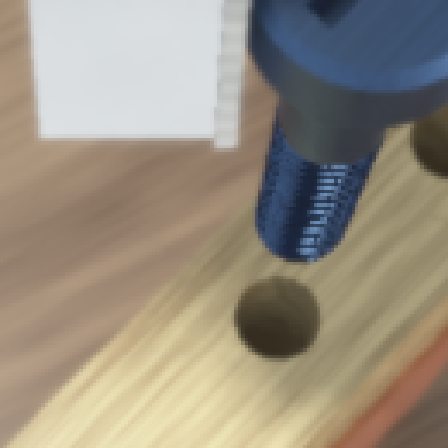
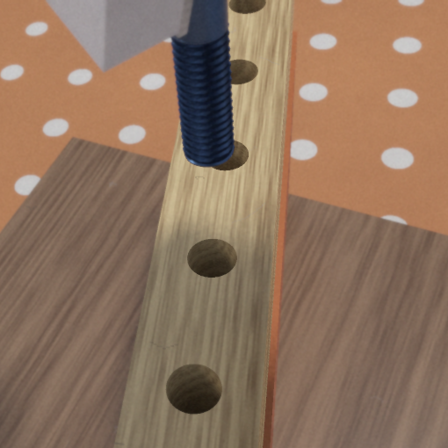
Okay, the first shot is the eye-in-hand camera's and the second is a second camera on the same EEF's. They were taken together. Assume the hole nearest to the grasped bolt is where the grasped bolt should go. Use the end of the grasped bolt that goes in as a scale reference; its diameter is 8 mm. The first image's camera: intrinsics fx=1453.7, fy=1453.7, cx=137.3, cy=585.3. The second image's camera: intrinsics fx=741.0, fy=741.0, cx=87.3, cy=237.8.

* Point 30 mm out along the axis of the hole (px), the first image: (312, 207)
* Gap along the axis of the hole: 26.6 mm
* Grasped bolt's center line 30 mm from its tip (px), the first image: (348, 63)
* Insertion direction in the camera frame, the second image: [0.17, 0.64, 0.75]
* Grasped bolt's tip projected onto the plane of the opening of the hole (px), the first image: (271, 316)
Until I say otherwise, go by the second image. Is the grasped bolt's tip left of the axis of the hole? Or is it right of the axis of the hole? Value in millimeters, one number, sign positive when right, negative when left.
0.6
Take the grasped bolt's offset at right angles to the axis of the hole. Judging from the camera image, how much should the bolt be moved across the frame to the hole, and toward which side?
0.6 mm toward the left
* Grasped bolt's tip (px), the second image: (208, 151)
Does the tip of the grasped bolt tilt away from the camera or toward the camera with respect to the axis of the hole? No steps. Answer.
Toward
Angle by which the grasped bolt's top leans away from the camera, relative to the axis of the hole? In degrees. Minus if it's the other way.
2
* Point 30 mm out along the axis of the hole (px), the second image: (203, 136)
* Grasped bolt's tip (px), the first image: (300, 220)
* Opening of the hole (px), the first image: (277, 318)
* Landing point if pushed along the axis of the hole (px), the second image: (215, 256)
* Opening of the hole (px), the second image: (211, 257)
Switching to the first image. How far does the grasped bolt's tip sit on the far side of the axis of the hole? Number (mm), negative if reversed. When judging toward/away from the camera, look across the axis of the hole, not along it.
0.0
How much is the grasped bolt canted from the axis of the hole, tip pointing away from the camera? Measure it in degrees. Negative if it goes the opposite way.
2
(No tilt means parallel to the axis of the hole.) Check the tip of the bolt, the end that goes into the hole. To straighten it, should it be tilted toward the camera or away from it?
Toward the camera
